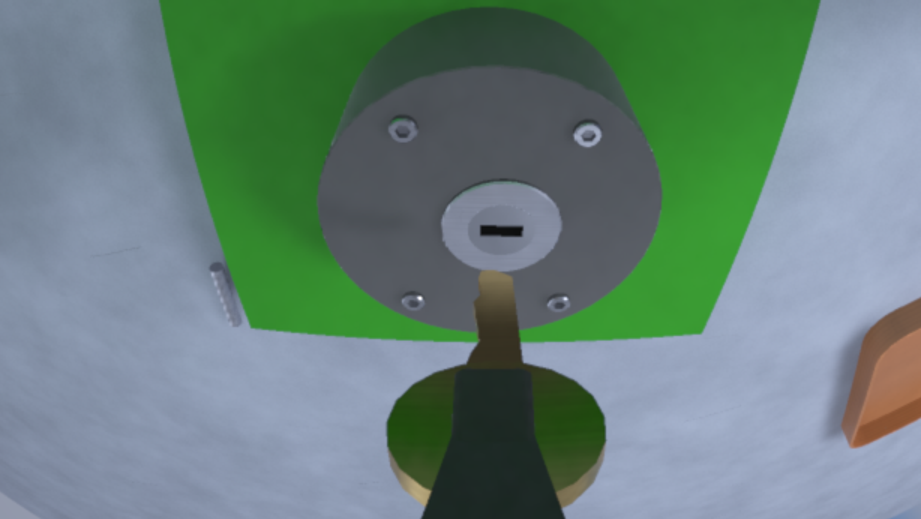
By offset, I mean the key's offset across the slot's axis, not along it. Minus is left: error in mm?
-3.1 mm

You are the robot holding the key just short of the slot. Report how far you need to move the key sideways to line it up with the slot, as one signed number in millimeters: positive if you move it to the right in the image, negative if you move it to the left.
+3.1 mm

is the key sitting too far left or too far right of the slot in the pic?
too far left

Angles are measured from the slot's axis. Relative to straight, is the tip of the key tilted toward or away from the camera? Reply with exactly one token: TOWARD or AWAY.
AWAY

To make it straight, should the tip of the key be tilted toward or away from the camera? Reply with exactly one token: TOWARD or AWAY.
TOWARD

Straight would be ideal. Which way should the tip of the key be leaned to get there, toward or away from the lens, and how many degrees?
Toward the lens, 19°

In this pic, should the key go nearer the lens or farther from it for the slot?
Farther

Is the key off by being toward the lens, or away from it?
Toward the lens, 2.8 mm.
